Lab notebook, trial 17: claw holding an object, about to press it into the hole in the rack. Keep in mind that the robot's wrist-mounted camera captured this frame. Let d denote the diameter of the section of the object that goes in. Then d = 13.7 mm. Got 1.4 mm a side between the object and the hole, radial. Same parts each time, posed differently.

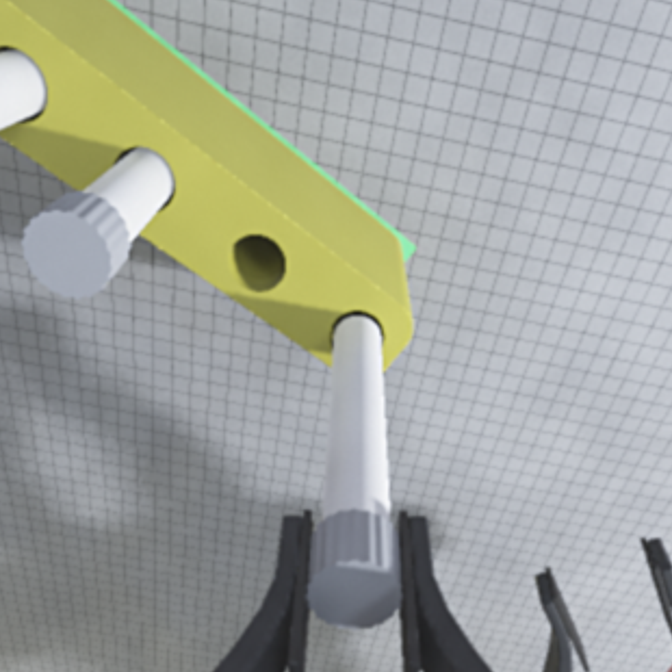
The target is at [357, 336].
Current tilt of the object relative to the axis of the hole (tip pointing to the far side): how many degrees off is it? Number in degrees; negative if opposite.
0
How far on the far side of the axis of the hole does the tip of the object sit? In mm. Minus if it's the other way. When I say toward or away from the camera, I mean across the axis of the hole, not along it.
0.0
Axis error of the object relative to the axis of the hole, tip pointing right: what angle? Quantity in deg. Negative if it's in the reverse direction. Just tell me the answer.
0
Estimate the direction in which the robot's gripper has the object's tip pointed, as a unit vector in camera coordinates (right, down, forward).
[0.01, -0.61, 0.80]
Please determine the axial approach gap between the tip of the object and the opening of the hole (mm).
0.1 mm

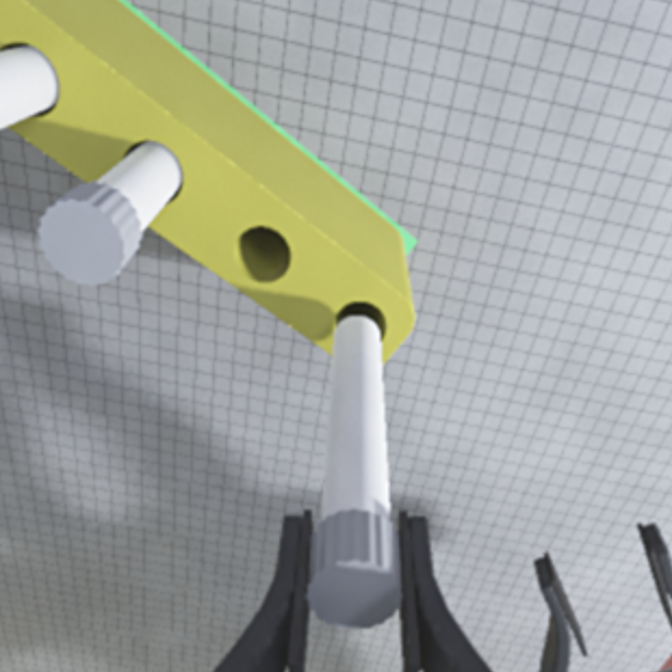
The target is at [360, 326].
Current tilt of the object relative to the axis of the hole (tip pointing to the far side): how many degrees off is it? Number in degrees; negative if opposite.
0
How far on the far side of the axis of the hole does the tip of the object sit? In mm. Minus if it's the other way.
0.3
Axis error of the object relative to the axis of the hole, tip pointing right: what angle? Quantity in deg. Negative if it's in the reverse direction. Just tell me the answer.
0
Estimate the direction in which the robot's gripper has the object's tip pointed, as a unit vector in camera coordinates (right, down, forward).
[0.01, -0.61, 0.80]
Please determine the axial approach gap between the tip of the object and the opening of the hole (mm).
6.6 mm

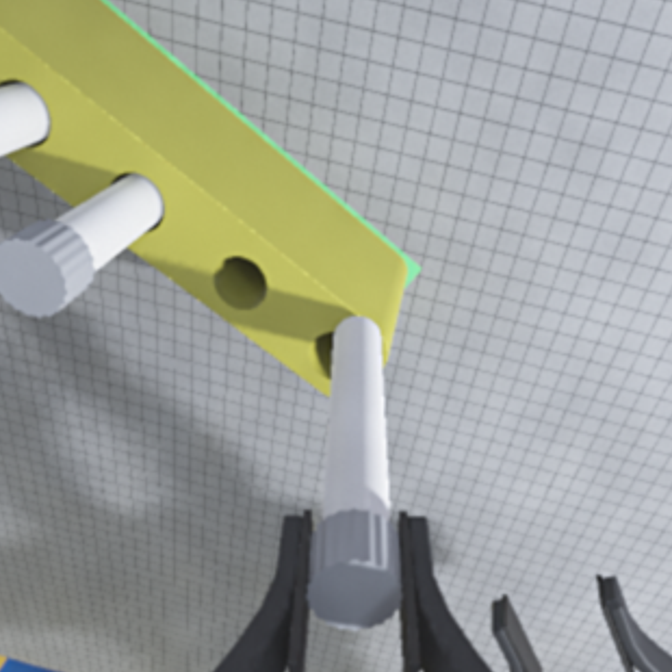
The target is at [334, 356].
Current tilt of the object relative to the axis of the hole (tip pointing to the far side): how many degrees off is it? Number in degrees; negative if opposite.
3
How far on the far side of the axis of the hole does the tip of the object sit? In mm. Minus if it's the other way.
-10.4
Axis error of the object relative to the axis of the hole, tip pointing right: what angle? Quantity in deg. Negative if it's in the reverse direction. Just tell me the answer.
-7
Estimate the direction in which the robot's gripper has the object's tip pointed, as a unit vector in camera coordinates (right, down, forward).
[0.01, -0.61, 0.80]
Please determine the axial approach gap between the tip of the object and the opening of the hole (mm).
3.1 mm

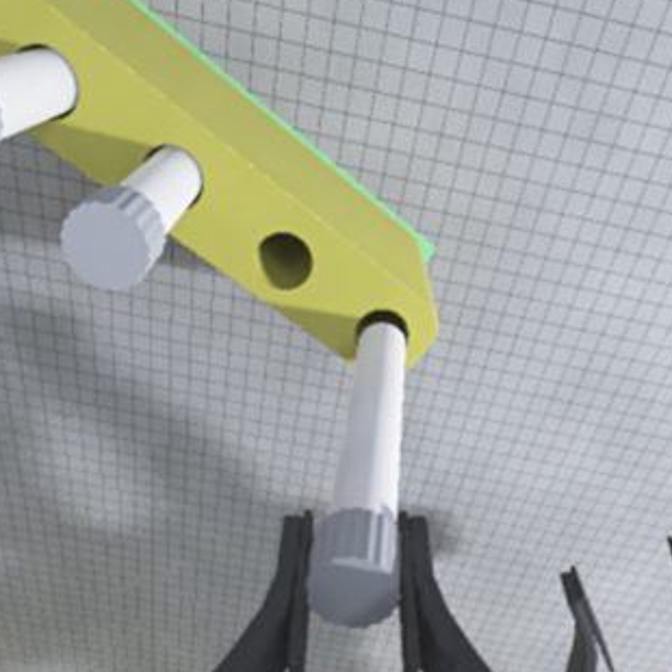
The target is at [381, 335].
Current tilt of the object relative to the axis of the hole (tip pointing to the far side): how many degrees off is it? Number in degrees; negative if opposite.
1
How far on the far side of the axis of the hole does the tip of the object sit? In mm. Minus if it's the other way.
2.6
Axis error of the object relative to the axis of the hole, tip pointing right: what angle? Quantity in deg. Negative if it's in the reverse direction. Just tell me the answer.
4
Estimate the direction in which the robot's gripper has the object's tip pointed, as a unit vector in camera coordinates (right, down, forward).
[0.08, -0.58, 0.81]
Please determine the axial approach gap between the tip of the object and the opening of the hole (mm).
0.6 mm

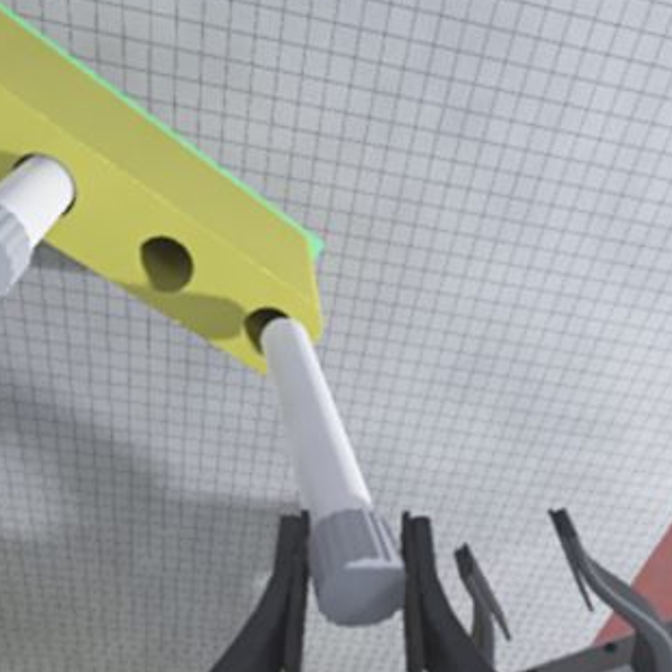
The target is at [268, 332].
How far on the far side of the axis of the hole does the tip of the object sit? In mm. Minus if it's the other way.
-1.9
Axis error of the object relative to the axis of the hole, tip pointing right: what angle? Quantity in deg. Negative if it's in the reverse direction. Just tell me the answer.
-6
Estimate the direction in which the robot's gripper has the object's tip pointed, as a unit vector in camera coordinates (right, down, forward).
[-0.21, -0.59, 0.78]
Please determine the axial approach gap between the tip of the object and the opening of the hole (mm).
9.4 mm

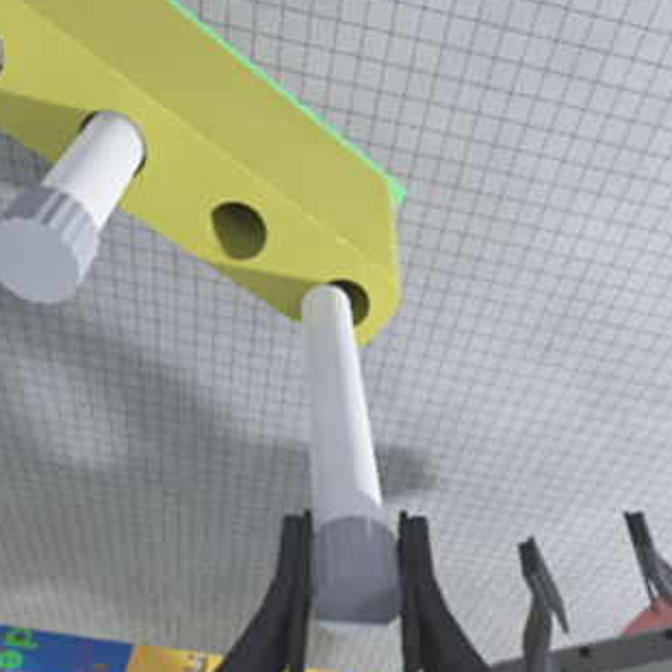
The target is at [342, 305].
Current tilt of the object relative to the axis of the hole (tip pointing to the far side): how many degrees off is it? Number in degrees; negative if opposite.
2
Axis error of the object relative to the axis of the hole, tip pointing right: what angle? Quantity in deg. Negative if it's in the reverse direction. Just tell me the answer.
-5
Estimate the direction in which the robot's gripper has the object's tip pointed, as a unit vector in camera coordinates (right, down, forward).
[-0.08, -0.69, 0.72]
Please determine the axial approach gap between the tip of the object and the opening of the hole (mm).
0.7 mm

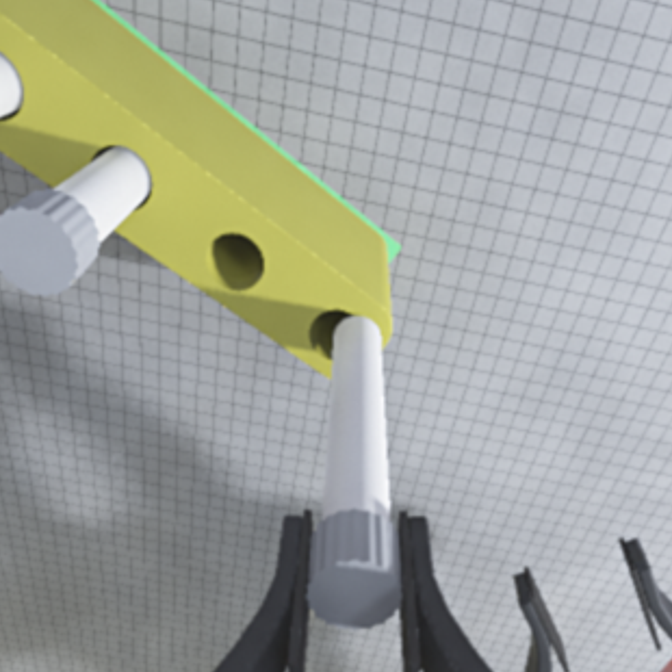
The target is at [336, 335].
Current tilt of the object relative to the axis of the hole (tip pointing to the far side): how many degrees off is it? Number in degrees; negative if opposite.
0
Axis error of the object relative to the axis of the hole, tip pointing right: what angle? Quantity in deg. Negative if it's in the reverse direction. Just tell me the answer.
-1
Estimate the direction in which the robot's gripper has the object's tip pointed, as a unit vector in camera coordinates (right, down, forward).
[0.01, -0.61, 0.80]
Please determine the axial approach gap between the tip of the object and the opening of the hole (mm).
0.2 mm

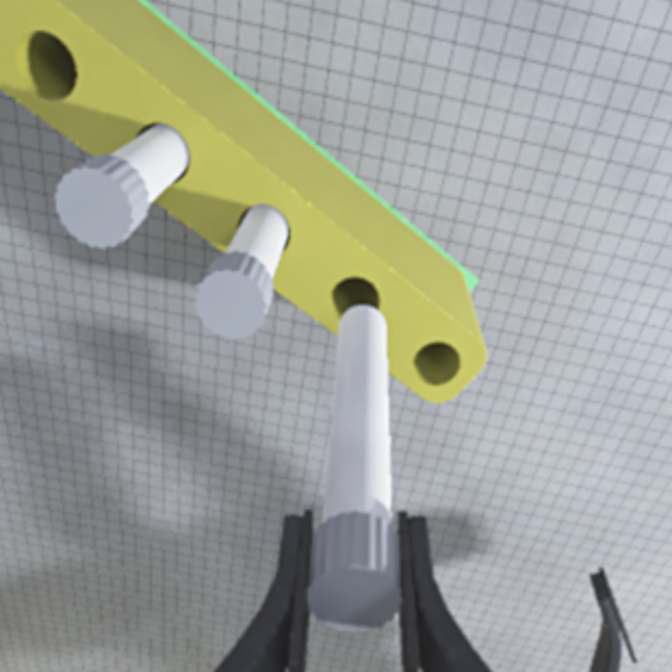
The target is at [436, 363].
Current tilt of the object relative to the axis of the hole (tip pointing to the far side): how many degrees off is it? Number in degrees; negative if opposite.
-3
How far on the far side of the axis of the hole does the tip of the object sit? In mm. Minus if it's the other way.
-25.9
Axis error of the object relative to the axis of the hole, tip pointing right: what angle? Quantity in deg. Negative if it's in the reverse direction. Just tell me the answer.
0
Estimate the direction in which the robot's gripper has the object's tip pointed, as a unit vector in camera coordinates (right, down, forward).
[0.02, -0.64, 0.77]
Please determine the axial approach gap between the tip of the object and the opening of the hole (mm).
24.5 mm
